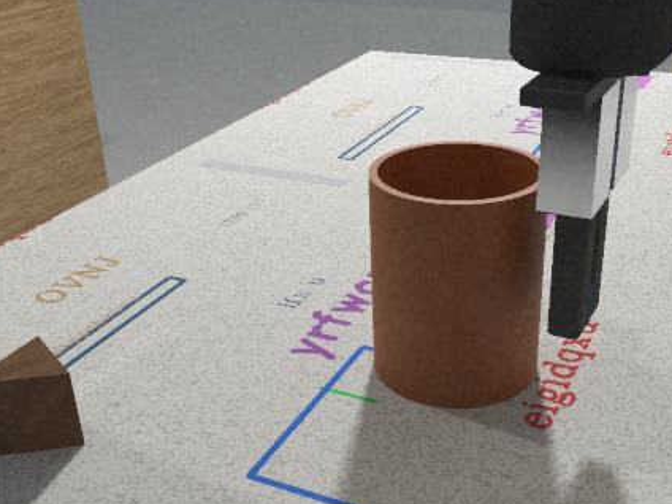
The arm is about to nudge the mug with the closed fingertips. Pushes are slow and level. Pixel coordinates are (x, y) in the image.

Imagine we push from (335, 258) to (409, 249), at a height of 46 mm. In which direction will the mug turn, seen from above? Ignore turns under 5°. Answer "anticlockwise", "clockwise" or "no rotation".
clockwise
